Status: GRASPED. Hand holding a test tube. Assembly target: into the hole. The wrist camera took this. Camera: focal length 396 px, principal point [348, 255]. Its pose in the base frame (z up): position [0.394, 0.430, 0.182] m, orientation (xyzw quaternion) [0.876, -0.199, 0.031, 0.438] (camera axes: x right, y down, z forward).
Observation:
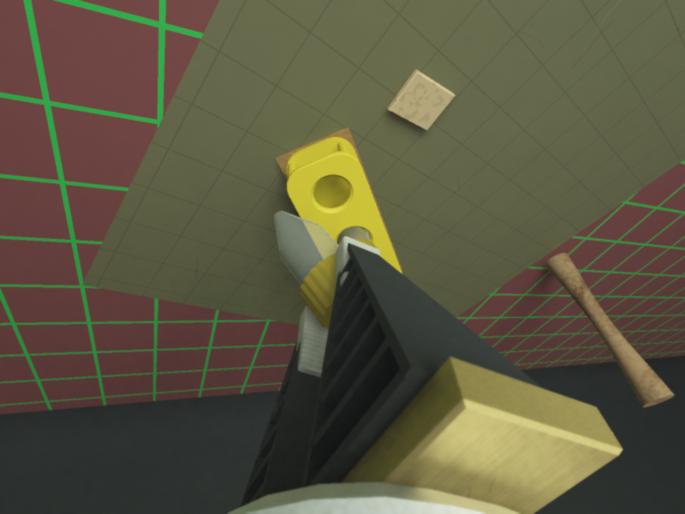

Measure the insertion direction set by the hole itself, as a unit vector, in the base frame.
[-0.01, -0.26, -0.96]

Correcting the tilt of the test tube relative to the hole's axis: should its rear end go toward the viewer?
Yes

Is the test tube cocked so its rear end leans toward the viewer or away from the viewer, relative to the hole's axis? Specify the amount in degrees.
17.2 deg away

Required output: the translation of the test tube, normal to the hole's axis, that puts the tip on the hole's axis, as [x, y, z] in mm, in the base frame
[15.4, -29.1, 7.8]

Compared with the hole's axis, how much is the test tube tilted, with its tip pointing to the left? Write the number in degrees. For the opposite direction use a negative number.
26.7

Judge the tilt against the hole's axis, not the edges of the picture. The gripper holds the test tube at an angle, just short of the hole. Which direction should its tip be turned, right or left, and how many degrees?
Right, 26.7 degrees

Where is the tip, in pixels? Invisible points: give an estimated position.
[279, 215]

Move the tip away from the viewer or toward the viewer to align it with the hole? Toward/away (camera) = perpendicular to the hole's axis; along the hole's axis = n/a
Away

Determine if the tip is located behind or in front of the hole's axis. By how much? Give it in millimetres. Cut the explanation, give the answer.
24 mm in front

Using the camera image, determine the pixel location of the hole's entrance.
[332, 194]

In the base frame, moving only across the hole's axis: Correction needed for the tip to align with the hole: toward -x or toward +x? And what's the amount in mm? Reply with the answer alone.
15 mm +x

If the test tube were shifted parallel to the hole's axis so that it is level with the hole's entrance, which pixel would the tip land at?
[278, 157]

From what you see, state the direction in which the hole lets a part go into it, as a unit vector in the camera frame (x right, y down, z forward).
[-0.14, -0.59, 0.80]

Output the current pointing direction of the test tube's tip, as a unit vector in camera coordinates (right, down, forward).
[-0.58, -0.65, 0.49]

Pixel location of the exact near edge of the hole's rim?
[330, 177]

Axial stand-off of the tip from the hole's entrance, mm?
56 mm
